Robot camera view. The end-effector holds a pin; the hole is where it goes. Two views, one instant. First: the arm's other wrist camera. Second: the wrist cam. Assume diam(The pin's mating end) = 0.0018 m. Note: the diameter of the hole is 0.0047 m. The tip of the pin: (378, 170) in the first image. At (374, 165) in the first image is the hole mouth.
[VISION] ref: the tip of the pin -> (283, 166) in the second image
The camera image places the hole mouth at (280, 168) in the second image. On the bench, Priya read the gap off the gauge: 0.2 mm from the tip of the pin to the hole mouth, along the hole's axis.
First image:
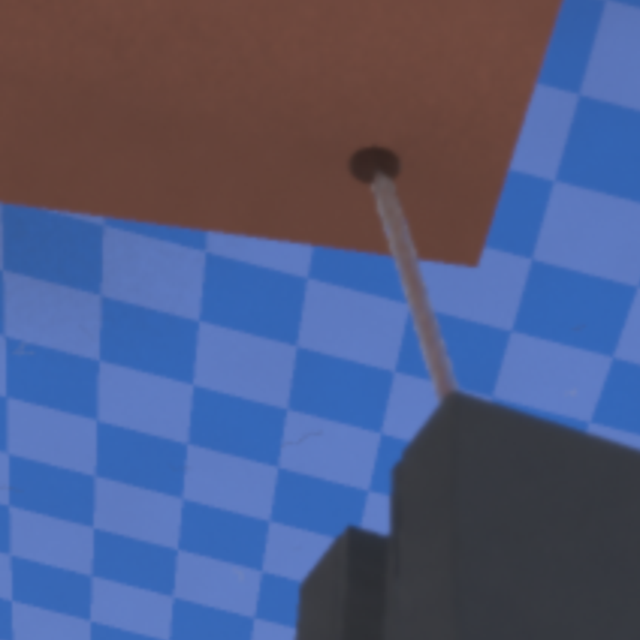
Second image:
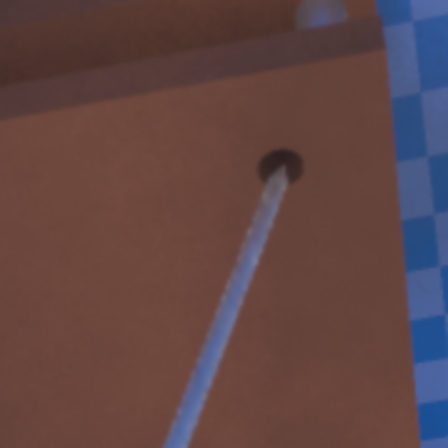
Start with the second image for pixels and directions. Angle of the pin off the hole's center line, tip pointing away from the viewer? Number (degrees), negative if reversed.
7
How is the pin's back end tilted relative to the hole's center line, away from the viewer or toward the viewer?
toward
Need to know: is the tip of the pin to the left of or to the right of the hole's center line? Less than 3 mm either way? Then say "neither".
neither
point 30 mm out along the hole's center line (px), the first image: (368, 434)
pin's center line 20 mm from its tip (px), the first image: (417, 296)
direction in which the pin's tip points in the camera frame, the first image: [-0.17, -0.66, 0.73]
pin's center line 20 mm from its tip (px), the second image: (235, 292)
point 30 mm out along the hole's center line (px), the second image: (302, 392)
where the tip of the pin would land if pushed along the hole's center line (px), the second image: (283, 165)
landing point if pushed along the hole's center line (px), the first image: (378, 168)
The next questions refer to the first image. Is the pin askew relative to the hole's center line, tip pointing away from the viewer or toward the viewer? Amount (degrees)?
14° away
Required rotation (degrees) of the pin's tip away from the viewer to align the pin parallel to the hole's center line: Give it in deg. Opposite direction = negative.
-14
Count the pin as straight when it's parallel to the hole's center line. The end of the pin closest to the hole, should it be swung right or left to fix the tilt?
It should be swung right.
